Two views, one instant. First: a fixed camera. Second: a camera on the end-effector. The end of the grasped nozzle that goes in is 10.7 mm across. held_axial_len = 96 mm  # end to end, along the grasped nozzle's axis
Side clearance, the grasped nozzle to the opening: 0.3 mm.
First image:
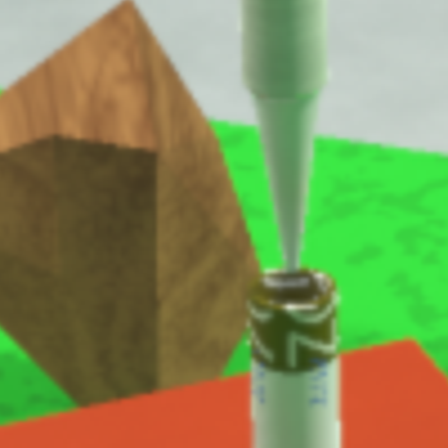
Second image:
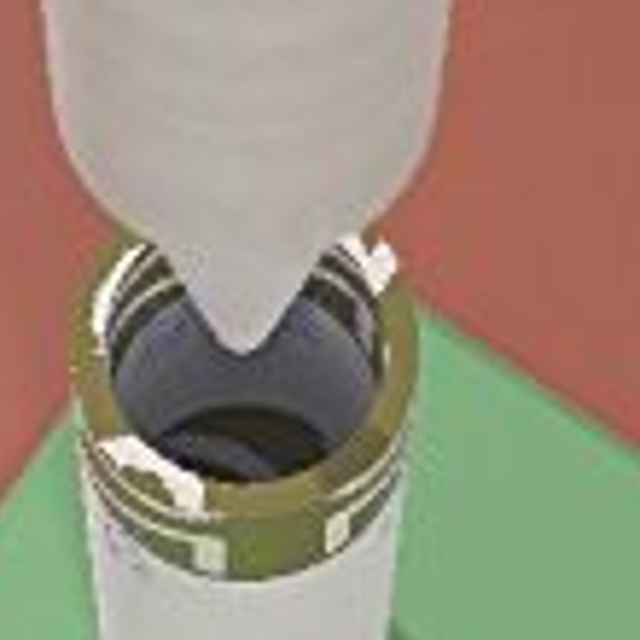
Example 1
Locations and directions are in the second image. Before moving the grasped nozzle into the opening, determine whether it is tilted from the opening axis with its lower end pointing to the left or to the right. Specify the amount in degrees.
0°
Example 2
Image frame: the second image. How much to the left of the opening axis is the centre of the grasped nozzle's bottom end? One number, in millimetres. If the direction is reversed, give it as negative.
0
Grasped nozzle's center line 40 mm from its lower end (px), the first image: (284, 36)
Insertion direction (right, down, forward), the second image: [0.00, 0.38, 0.92]
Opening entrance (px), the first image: (292, 287)
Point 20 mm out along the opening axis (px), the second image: (245, 202)
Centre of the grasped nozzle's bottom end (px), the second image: (241, 324)
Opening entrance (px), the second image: (244, 344)
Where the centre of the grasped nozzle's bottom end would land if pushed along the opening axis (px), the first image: (292, 287)
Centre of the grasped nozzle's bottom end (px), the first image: (292, 269)
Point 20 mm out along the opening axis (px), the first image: (289, 174)
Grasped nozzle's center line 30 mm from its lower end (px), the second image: (245, 102)
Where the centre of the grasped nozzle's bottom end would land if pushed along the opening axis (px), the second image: (241, 345)
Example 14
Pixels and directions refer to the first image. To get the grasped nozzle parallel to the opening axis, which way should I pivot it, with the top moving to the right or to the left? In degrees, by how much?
Right, 1°
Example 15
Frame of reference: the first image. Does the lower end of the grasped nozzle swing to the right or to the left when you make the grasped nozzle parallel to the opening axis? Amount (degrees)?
Left, 1°
